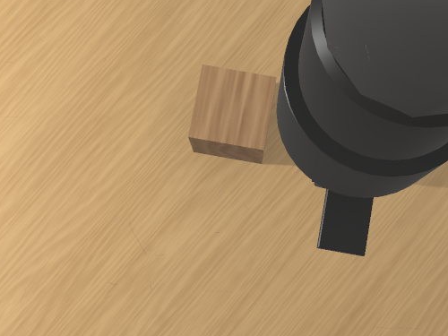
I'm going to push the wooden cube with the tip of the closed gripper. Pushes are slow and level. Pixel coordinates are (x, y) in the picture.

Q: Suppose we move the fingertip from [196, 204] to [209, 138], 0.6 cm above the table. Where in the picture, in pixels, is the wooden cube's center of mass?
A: [233, 116]

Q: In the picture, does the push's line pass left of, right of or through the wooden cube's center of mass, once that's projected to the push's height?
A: Left of it

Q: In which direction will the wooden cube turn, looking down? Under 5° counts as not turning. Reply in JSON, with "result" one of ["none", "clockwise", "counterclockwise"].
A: {"result": "clockwise"}
